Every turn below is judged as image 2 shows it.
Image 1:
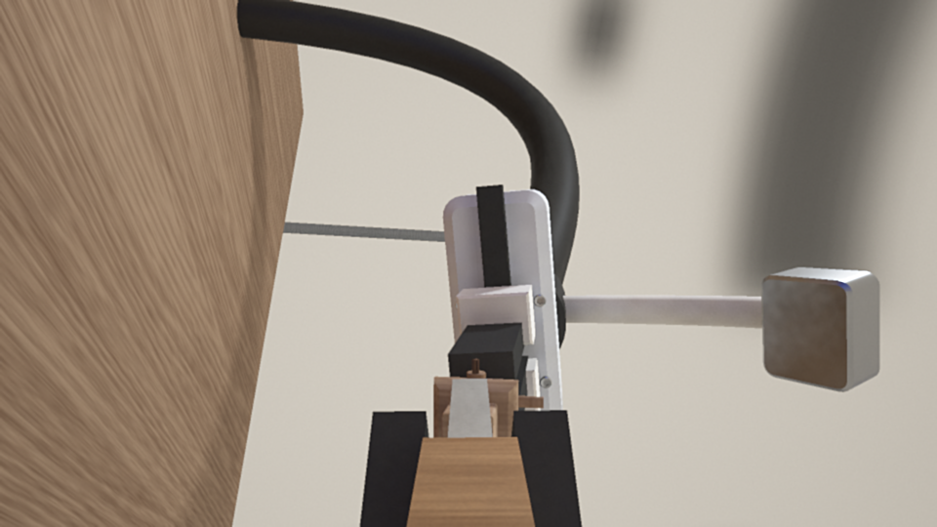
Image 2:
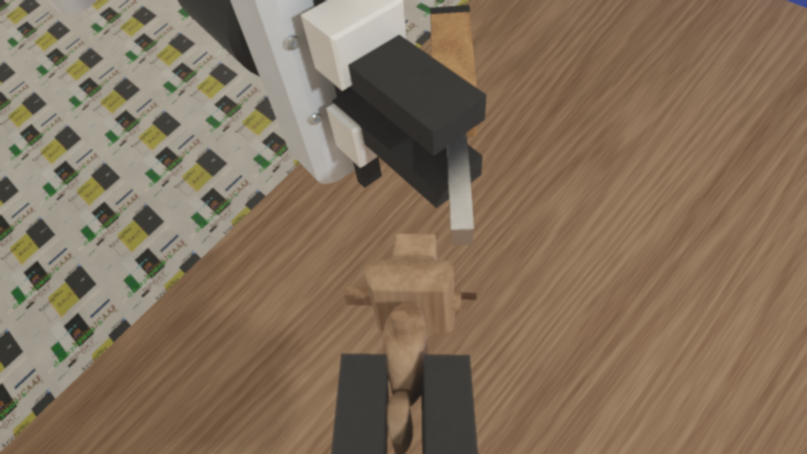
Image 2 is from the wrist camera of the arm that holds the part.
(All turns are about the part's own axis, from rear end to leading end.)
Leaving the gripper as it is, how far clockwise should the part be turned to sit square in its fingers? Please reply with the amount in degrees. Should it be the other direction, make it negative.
5
